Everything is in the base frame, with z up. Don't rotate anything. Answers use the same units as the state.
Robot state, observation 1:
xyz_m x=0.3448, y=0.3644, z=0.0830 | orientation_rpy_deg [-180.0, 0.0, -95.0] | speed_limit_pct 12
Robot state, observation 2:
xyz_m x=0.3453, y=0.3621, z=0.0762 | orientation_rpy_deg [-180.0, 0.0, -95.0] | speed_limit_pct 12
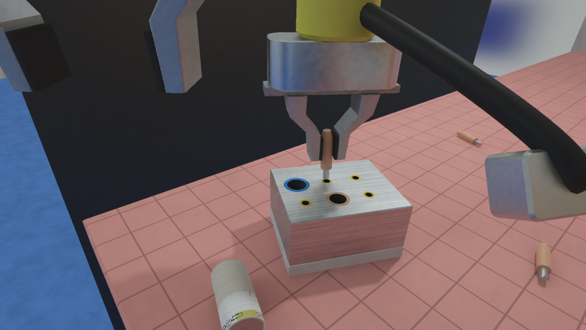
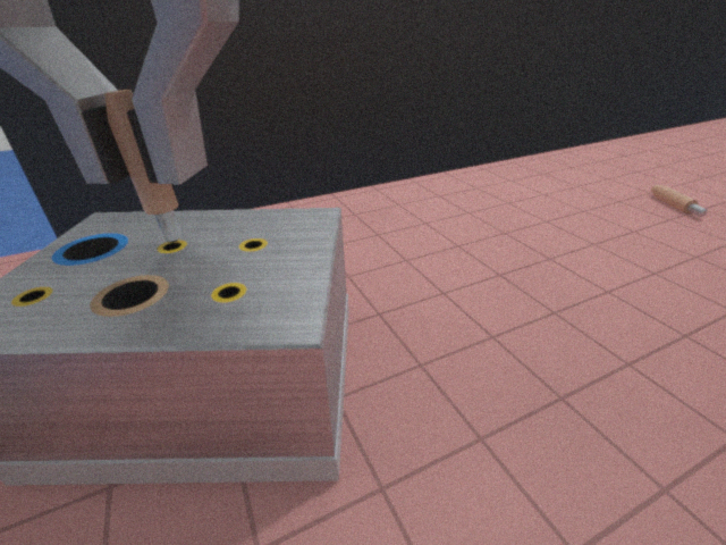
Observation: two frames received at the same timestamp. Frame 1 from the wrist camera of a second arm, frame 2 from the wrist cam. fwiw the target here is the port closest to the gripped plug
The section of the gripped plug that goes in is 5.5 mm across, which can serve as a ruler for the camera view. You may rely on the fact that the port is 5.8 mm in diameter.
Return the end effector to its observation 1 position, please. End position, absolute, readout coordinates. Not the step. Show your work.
Now at x=0.3453, y=0.3621, z=0.0762
Move by x=-0.0005, y=0.0023, z=0.0068
x: 0.3453 - 0.0005 = 0.3448
y: 0.3621 + 0.0023 = 0.3644
z: 0.0762 + 0.0068 = 0.0830
Final answer: x=0.3448, y=0.3644, z=0.0830
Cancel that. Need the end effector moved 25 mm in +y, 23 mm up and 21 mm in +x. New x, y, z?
x=0.3663, y=0.3871, z=0.0992
